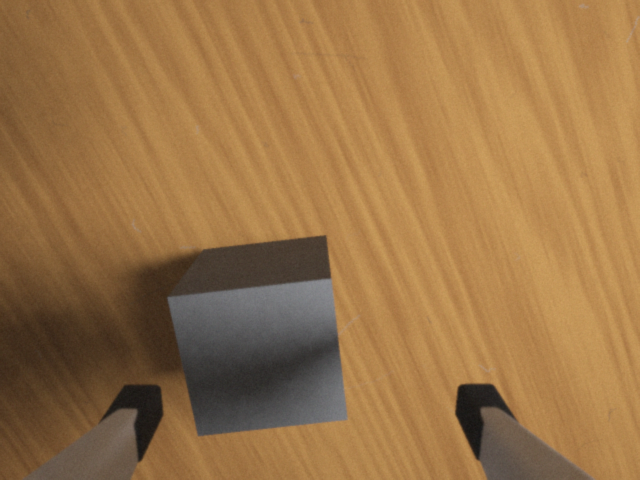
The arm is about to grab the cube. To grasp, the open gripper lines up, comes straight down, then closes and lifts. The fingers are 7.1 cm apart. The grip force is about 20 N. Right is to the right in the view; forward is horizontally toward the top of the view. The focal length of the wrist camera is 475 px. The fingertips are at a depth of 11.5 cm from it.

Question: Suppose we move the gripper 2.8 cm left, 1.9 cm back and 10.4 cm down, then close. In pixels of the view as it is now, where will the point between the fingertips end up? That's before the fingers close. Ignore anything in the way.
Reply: (250, 301)

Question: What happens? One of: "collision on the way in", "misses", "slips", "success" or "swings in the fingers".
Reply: collision on the way in
